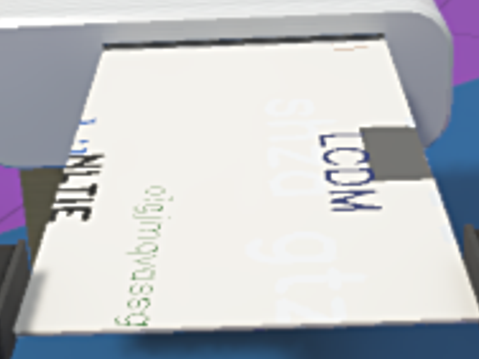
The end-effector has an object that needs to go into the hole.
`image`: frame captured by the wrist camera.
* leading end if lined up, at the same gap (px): [244, 48]
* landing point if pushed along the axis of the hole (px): [243, 42]
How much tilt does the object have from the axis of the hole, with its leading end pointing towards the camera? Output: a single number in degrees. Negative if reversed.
+1
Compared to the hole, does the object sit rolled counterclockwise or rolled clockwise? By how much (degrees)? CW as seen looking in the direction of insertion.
0 degrees
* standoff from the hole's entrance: 3.2 mm
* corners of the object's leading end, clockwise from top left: [110, 51], [378, 41], [378, 46], [110, 56]
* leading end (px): [243, 49]
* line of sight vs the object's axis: 22 degrees
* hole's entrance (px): [243, 42]
